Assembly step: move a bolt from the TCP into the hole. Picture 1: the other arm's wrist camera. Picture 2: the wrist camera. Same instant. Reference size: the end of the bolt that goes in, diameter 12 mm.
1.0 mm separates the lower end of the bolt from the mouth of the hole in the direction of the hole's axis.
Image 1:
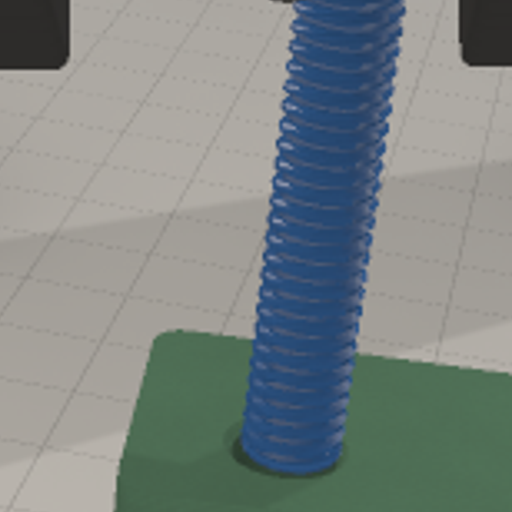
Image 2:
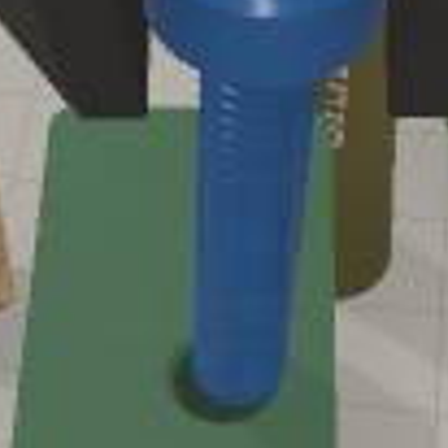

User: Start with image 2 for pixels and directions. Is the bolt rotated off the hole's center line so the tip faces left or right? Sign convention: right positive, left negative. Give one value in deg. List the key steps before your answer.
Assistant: Tip at (239, 366)
50 mm back along its center line: (256, 116)
If it were straight, that would be at (241, 116)
The difference has a component of 14.7 px right
At about 9.8 px/mm, that's 14.7 / 9.8 = 1.5 mm
Its back end leans asin(1.5 / 50) = 2° that way, so its tip points left
Final answer: -2
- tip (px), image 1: (290, 448)
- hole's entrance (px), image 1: (285, 446)
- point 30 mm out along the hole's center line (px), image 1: (316, 211)
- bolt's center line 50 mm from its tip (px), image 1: (344, 45)
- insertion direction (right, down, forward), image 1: [-0.11, 0.91, 0.40]
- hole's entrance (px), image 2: (223, 374)
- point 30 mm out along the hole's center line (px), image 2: (222, 239)
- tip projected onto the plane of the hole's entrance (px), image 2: (239, 370)
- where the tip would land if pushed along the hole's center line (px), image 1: (289, 455)
